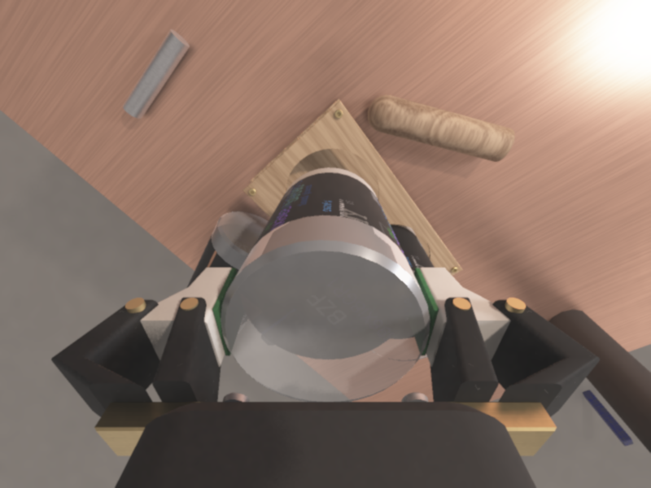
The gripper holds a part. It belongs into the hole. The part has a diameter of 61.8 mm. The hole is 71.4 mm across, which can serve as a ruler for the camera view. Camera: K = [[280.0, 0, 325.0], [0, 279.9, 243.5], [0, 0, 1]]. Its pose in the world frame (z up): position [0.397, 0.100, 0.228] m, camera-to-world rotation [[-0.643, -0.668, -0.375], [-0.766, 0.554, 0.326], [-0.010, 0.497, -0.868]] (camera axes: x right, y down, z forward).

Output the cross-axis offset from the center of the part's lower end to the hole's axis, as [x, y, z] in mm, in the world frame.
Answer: [-3.4, 0.3, 0.0]
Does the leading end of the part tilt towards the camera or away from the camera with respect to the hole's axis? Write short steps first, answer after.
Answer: If it were straight, the part would be seen about 25° from end-on
It's seen about 20° from end-on
Its back end leans 25 - 20 = 5° towards the camera, so its leading end points away from the camera
=> Away
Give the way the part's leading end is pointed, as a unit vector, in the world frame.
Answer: [-0.07, 0.03, -1.00]
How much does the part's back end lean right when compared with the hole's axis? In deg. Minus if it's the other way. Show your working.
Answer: Leading end at (329, 218)
50 mm back along its center line: (327, 256)
If it were straight, that would be at (330, 263)
The difference has a component of 2.0 px left
At about 2.18 px/mm, that's 2.0 / 2.18 = 0.9 mm
Its back end leans asin(0.9 / 50) = 1° that way, so its leading end points right
=> -1
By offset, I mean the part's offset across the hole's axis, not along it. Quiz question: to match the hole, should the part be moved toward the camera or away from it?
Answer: Away from it
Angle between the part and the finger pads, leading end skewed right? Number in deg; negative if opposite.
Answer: 2
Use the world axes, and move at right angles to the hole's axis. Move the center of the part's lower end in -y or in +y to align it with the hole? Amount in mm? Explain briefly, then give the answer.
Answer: Move right ≈ 1.8 mm, along [-0.62, -0.78, 0.00]
Move away from the camera ≈ 2.8 mm, along [-0.78, 0.62, 0.00]
y: 1.8 × -0.78 + 2.8 × 0.62 = 0.3 mm
=> +y, 0.3 mm
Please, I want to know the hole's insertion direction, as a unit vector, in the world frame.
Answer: [0.00, 0.00, -1.00]
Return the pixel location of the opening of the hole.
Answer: (332, 197)
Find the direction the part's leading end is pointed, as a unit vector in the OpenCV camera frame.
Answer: [0.03, -0.43, 0.90]
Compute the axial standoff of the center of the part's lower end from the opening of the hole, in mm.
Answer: 43.7 mm
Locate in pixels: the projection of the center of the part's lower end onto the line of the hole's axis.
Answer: (332, 222)
